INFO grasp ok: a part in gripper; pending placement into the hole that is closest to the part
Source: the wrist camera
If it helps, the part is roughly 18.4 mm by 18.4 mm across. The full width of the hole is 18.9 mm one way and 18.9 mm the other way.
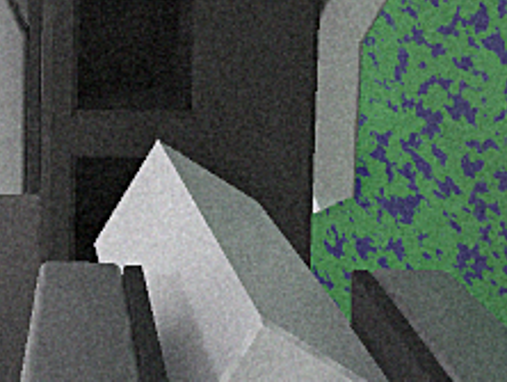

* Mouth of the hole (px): [132, 215]
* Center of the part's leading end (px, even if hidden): [175, 221]
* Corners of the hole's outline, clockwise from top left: [76, 159], [191, 160], [188, 272], [73, 271]
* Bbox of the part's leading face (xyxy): [99, 143, 252, 299]
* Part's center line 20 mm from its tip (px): [205, 281]
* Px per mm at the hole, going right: 6.1
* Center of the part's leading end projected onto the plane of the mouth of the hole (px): [166, 194]
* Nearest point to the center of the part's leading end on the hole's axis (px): [139, 243]
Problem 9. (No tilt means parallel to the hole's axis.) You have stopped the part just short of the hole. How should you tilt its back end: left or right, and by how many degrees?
Left, 3°
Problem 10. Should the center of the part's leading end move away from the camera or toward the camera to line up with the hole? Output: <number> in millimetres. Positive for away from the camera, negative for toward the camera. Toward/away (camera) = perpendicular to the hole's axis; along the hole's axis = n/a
1.8
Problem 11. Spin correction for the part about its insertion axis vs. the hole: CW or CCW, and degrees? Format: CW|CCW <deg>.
CCW 31
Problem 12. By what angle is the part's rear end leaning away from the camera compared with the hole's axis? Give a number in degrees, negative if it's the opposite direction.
-4
